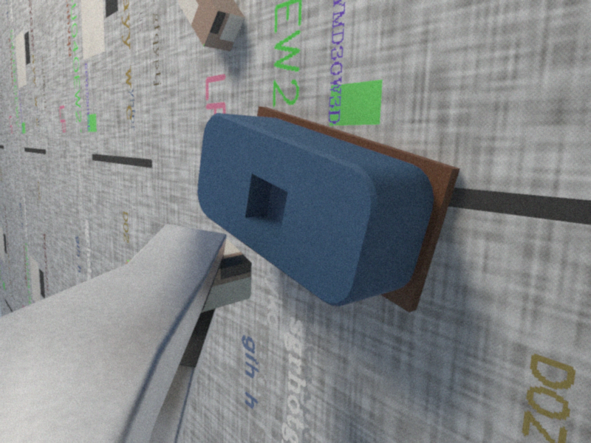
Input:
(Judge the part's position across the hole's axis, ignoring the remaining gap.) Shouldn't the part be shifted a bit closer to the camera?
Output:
Yes
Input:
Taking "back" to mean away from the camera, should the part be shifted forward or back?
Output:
forward
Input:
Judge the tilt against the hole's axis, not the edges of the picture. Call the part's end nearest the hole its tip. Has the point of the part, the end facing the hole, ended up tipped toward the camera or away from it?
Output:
Toward the camera
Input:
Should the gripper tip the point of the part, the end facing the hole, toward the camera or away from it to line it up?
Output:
Away from it
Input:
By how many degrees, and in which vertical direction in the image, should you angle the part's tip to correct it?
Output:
4° down
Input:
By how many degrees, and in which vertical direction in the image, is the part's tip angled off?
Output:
4° up
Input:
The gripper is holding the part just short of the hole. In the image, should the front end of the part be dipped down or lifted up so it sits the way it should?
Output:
down
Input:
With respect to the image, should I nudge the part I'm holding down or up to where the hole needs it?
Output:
up
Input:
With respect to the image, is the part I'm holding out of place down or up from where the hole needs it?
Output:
down
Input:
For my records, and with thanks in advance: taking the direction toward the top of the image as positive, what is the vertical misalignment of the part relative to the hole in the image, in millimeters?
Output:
-15.5 mm
